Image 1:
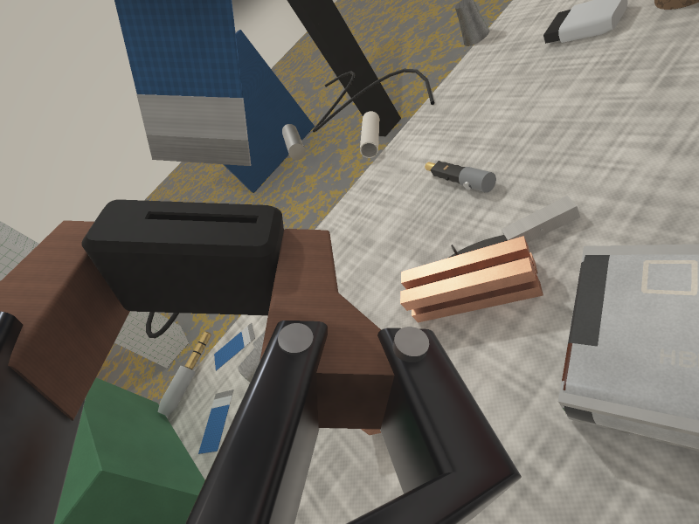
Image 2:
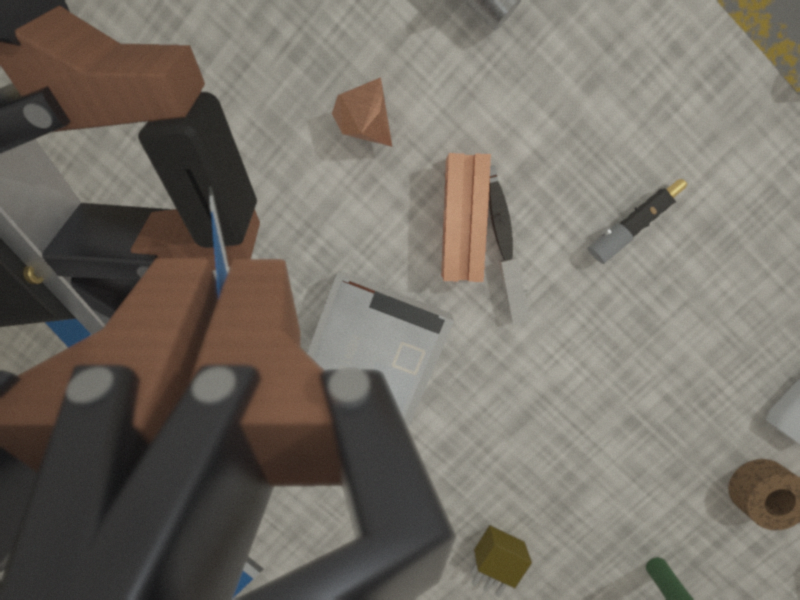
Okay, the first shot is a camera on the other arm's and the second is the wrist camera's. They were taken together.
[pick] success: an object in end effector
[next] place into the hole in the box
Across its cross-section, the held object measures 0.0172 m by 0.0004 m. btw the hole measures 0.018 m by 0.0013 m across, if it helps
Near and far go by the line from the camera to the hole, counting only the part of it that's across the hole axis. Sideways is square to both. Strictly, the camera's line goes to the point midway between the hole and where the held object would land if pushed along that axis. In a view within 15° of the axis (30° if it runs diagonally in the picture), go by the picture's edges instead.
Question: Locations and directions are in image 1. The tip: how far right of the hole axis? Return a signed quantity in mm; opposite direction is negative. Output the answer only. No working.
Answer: 2.2

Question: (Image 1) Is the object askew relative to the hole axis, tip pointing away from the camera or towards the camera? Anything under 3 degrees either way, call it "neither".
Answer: towards

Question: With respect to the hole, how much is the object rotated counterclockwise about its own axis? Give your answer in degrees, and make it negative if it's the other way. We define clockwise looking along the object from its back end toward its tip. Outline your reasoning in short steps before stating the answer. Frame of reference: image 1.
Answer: Across its tip, its midline runs from (154, 159) to (248, 165)
Matched to the hole, that would run from (149, 161) to (251, 163)
So it's rolled about 11° clockwise
=> -11

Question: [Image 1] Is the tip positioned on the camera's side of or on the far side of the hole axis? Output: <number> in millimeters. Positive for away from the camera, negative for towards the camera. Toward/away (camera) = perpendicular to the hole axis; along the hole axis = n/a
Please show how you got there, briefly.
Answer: Image 1: tip at (200, 162), hole at (202, 217)
Image 2: tip at (218, 223), hole at (204, 205)
Let g be the gap along the axis, d the offset away from image 1's camera, and s the offset to the right in image 1
s ≈ 2.2 mm
In image 1 it looks 8.5 mm out along the axis: 0.77 g + 0.64 d - 0.01 s = 8.5
In image 2 it looks 2.1 mm out along the axis: 0.64 g - 0.7 d + 0.31 s = 2.1
Solving: g = 7.2 mm, d = 4.6 mm
=> 4.6

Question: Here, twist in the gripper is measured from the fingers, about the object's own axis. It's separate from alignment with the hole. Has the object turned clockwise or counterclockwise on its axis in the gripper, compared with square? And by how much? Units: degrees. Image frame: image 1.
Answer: 3 degrees clockwise

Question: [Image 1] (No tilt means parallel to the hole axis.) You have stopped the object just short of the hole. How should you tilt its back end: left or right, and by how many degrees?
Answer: Left, 6°

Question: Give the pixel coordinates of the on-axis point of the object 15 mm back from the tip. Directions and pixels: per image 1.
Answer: (182, 58)

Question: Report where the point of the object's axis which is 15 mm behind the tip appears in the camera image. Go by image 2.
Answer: (222, 264)

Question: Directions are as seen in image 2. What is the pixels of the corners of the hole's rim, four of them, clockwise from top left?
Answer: (184, 170), (190, 169), (222, 236), (217, 237)

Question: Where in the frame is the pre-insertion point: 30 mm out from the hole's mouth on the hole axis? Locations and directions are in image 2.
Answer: (156, 302)

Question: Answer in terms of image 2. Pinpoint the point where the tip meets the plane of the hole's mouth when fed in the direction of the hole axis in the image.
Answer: (227, 204)

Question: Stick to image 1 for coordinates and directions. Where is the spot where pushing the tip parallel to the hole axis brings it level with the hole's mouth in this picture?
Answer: (210, 197)

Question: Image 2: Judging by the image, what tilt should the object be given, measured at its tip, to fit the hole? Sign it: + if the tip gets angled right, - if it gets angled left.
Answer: 13°

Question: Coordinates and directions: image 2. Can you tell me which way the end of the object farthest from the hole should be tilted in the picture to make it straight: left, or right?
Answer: Left

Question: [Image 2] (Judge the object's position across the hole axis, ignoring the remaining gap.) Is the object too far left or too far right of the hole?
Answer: right
